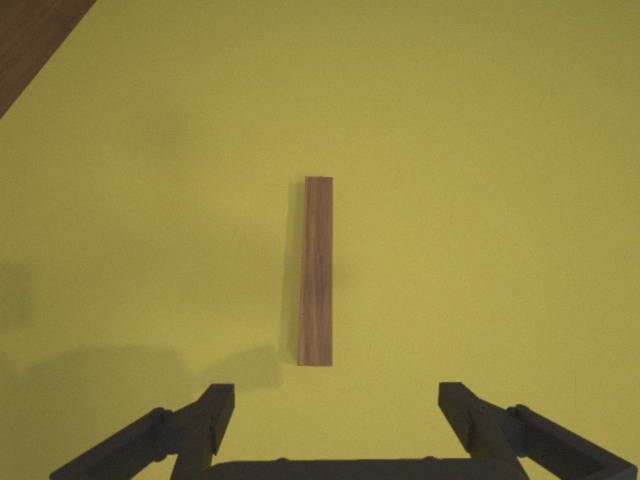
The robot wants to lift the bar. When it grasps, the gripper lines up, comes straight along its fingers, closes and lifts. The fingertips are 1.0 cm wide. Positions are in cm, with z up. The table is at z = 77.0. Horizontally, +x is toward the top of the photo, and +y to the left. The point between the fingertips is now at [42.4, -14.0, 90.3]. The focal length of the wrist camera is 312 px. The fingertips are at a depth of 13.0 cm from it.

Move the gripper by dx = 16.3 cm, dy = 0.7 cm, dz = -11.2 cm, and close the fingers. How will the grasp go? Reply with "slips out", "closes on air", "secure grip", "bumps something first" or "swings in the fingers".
secure grip

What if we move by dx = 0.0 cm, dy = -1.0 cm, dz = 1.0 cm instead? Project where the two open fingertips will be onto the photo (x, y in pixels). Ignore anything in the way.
[254, 396] and [471, 395]

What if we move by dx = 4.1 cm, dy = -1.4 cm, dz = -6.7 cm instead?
[286, 318] and [413, 318]

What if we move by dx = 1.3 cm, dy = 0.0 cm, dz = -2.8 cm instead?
[250, 363] and [414, 362]

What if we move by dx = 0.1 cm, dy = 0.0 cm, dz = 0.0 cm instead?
[235, 391] and [437, 389]

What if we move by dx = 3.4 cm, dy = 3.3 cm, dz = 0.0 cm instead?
[170, 312] and [356, 312]

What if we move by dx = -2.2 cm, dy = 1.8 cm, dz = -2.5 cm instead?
[203, 444] and [387, 442]

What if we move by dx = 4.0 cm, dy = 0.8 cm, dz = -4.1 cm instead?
[244, 313] and [389, 313]
